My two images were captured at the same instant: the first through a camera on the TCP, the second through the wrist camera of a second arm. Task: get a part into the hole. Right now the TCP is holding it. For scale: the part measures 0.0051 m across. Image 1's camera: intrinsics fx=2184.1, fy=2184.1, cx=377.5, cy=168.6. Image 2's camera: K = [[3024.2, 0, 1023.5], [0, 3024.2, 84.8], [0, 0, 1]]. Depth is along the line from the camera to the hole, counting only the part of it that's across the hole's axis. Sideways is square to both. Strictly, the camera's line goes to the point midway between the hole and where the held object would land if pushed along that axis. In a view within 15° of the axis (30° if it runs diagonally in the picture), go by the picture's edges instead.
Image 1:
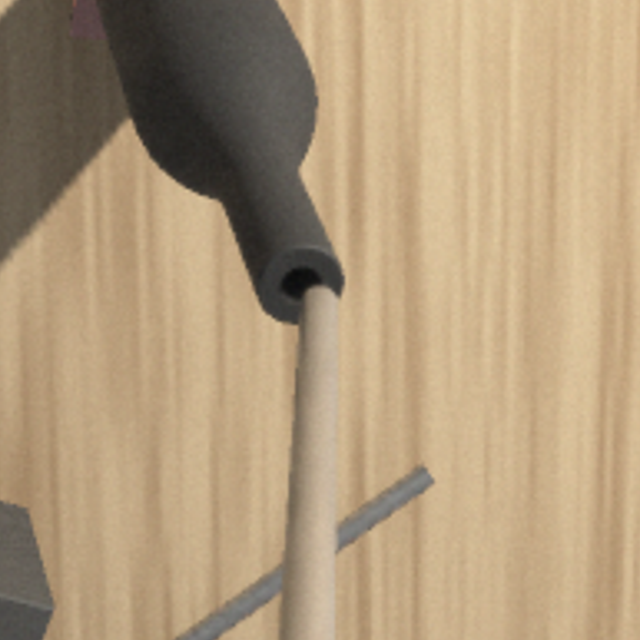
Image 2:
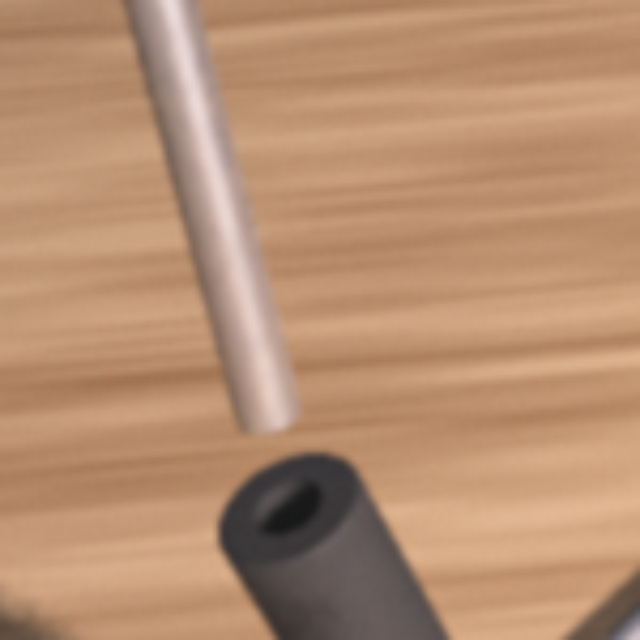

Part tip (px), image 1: (319, 304)
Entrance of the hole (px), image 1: (300, 285)
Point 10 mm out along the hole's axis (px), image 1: (315, 320)
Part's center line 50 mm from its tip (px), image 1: (313, 459)
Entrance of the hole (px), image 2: (288, 507)
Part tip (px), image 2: (269, 415)
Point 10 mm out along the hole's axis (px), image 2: (239, 424)
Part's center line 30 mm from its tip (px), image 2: (179, 74)
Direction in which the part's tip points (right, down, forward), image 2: [0.10, 0.88, 0.47]
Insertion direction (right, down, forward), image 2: [0.22, 0.73, 0.64]
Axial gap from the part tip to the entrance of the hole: 11 mm
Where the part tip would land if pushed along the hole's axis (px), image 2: (318, 503)
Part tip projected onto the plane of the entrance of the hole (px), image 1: (304, 268)

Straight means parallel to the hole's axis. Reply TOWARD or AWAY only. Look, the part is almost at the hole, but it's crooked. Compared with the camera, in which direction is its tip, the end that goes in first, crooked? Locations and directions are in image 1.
AWAY

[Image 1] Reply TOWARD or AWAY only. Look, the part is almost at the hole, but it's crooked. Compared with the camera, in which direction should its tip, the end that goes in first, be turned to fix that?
TOWARD

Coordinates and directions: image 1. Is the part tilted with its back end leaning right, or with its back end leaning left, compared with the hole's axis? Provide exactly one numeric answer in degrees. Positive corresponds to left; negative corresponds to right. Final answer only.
8

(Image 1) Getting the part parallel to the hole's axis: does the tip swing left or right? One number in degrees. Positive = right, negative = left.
-8

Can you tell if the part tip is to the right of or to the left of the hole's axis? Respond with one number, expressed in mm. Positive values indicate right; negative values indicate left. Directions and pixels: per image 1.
1

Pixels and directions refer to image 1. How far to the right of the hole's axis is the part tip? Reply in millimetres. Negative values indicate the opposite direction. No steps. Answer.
1

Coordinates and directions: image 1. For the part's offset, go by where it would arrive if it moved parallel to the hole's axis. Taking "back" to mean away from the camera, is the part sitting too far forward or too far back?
too far forward
